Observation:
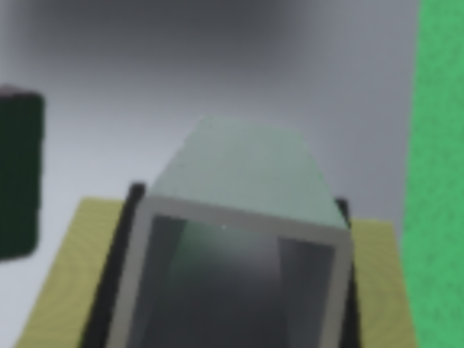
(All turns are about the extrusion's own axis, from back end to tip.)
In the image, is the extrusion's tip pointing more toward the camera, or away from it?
Away

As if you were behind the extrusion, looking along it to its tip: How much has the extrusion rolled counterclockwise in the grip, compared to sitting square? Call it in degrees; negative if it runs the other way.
-5
